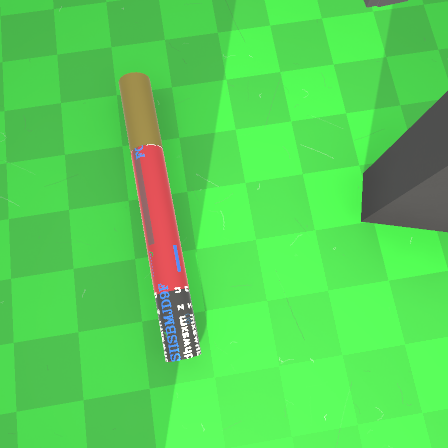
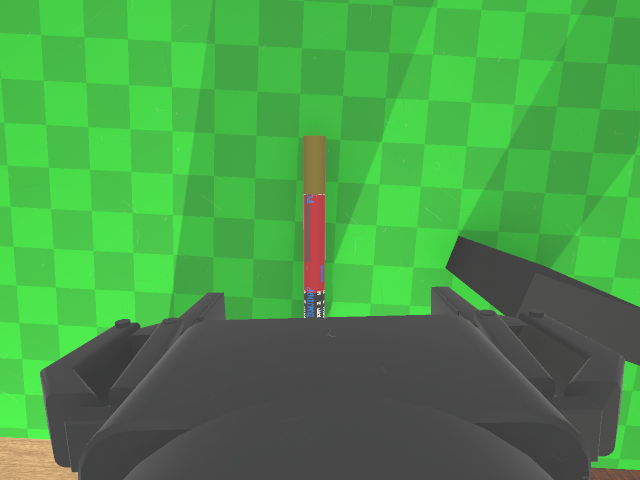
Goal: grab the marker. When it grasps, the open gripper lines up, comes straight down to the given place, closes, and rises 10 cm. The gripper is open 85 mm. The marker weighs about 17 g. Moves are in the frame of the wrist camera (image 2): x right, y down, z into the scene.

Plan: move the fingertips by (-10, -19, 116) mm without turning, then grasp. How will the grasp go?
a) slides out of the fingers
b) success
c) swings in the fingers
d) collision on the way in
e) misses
e

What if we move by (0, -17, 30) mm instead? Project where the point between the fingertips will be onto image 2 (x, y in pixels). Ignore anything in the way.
(326, 261)

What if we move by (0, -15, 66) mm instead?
(325, 260)

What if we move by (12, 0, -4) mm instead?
(357, 307)

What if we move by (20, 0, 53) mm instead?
(362, 290)

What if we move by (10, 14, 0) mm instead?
(350, 338)

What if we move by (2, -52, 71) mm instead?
(328, 198)

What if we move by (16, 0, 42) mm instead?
(356, 293)

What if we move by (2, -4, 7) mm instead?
(332, 293)
